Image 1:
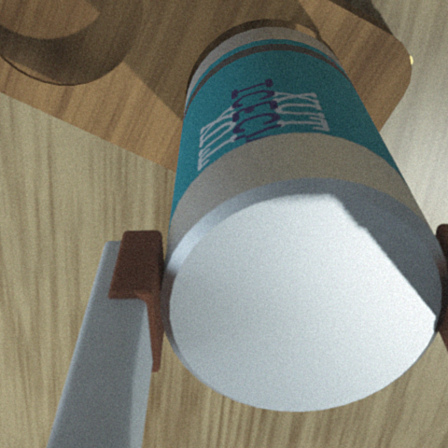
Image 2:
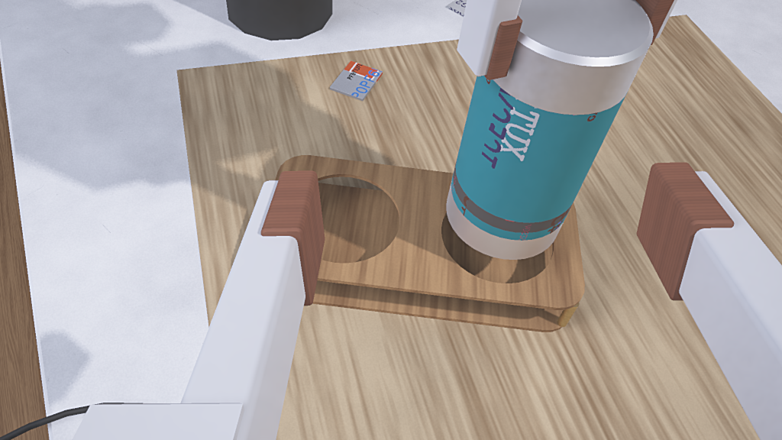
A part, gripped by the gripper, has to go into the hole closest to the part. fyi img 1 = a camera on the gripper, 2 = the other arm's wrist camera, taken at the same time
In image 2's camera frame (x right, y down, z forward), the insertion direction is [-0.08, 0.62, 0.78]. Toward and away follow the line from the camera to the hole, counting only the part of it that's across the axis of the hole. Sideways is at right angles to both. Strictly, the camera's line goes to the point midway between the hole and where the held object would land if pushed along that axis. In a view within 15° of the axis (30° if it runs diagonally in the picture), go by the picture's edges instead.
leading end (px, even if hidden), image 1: (267,111)
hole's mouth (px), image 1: (265,103)
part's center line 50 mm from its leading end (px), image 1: (278,174)
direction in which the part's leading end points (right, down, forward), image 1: [0.02, -0.55, 0.83]
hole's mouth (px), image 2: (497,235)
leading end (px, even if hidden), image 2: (501,215)
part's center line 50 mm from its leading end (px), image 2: (528,142)
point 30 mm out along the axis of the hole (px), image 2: (511,196)
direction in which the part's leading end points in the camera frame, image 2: [-0.09, 0.62, 0.78]
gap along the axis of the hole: 14.2 mm
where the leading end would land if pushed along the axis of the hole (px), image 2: (495,232)
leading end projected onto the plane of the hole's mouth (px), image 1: (265,98)
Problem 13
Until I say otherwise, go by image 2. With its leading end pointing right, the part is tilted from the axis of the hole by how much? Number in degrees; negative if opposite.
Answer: 0
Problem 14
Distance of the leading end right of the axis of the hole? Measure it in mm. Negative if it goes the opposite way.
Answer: -1.3
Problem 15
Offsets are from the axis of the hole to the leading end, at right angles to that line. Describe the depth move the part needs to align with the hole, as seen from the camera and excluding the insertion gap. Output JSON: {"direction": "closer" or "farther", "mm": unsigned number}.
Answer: {"direction": "closer", "mm": 1.3}
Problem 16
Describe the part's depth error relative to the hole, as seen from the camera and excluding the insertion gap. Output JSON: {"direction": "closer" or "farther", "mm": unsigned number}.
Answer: {"direction": "farther", "mm": 1.3}
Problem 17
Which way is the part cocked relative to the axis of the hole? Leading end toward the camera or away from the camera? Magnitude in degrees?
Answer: 0°
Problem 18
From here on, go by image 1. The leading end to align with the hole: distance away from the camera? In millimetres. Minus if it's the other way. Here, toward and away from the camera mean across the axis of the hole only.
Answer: 1.9
